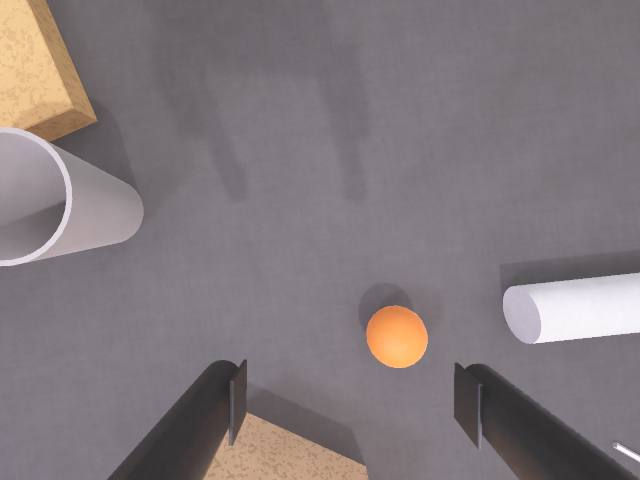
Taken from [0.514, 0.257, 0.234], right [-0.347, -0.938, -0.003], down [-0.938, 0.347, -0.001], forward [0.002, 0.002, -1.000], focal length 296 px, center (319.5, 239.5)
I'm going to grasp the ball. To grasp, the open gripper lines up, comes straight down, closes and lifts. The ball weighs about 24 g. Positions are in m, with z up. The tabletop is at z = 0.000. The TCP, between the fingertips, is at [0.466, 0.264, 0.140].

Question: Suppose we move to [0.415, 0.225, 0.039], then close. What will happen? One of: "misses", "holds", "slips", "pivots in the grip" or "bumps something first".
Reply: slips
